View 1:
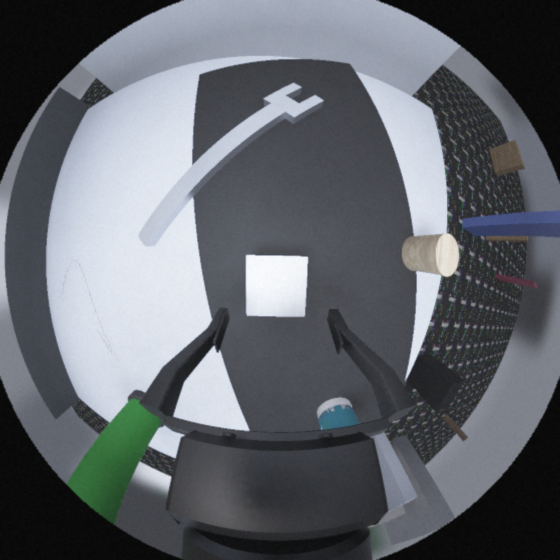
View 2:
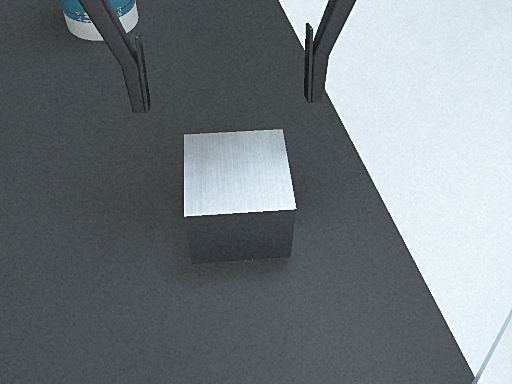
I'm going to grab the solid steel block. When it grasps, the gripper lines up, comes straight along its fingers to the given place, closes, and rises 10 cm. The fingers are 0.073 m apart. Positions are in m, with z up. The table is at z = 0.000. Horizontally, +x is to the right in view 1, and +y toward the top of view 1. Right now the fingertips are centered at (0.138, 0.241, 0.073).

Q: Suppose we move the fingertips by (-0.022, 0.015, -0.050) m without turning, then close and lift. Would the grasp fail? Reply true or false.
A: true

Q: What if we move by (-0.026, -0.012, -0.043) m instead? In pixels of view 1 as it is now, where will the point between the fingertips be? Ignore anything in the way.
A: (252, 312)

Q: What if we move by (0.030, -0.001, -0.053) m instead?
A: (308, 298)
